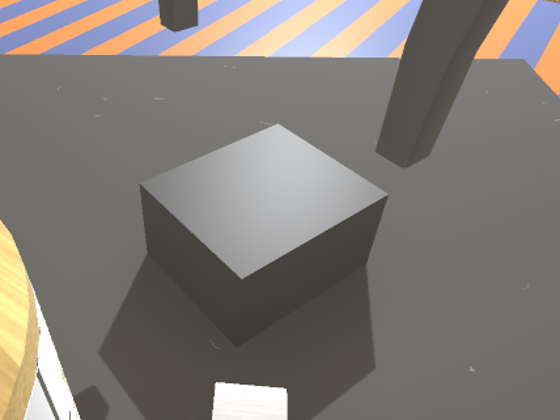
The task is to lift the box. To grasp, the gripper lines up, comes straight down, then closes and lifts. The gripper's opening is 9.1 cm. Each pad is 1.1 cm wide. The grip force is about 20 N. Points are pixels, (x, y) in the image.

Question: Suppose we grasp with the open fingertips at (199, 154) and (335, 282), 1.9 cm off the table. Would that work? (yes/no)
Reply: yes
